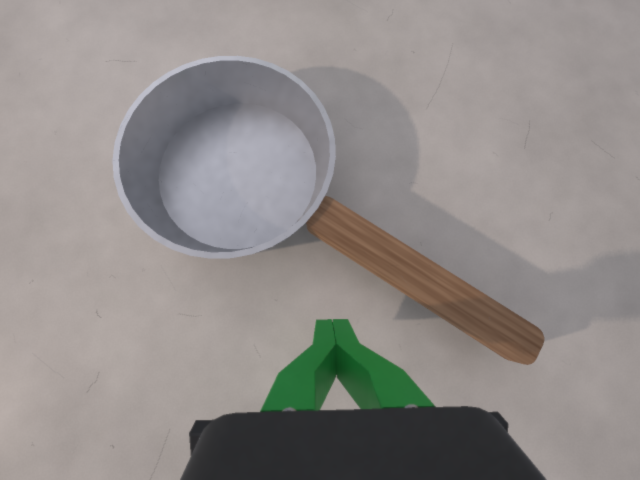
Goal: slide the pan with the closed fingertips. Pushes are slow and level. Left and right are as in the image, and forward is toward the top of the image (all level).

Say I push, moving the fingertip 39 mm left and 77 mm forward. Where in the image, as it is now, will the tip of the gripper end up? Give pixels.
(264, 197)

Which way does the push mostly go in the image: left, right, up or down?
up

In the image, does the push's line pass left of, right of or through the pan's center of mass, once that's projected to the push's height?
Through it

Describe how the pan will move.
It slides along with almost no turn.

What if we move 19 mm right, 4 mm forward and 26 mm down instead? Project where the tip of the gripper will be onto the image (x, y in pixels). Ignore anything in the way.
(360, 324)

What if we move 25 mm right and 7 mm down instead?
(375, 333)

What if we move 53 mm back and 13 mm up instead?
(334, 456)

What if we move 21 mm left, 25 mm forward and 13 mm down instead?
(294, 288)

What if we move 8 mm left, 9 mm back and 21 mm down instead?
(316, 347)

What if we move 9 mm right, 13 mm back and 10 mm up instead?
(351, 363)
